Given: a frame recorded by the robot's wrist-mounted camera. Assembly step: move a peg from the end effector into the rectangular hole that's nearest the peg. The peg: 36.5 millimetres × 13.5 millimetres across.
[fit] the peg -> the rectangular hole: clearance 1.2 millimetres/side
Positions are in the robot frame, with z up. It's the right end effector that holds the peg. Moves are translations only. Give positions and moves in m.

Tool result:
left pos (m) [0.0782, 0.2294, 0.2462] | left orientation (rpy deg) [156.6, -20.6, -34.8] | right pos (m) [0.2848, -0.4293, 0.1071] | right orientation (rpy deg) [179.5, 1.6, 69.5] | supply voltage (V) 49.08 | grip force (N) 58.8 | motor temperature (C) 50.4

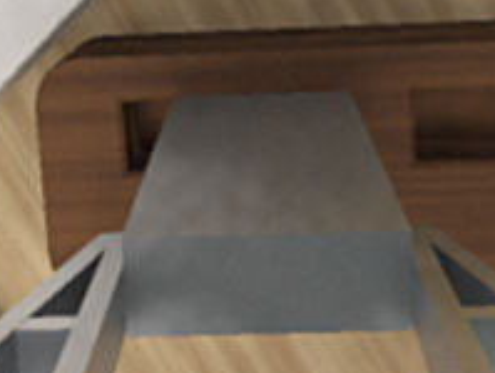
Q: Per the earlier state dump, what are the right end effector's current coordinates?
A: [0.2848, -0.4293, 0.1071]
